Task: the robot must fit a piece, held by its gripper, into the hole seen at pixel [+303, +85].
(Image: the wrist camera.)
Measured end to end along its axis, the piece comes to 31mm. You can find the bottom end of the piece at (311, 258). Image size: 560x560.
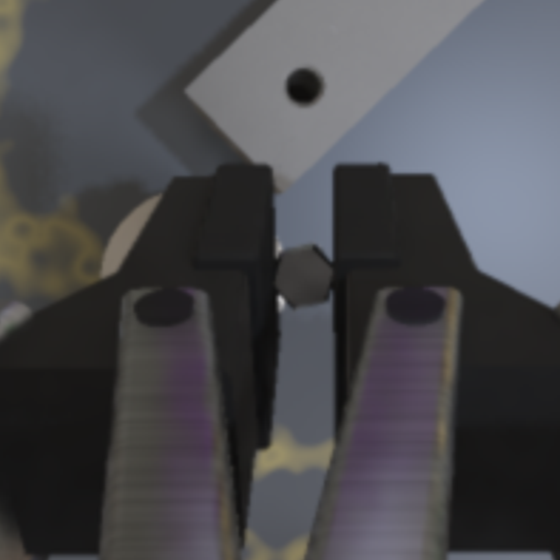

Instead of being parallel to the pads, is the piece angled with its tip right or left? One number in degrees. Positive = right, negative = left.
0
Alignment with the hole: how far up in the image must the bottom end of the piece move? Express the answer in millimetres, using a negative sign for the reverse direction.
23
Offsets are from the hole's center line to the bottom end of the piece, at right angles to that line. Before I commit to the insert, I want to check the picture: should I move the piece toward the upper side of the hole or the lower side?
Move it toward the upper side in the picture.
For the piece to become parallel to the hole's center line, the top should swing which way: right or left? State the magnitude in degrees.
right, 5 deg
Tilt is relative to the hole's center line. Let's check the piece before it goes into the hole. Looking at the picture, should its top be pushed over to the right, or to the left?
Right
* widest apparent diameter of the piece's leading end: 29 px
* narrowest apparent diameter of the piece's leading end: 29 px
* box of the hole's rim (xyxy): [285, 67, 321, 103]
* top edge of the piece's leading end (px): (311, 243)
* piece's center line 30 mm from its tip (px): (303, 276)
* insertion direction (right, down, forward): [-0.09, -0.05, 0.99]
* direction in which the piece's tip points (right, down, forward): [0.00, -0.05, 1.00]
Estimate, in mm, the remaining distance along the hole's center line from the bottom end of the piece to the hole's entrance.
Hard to tell from nearly end-on: roughly 0 to 6 mm. A side view would help.
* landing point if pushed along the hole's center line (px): (310, 257)
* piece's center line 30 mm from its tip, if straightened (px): (329, 276)
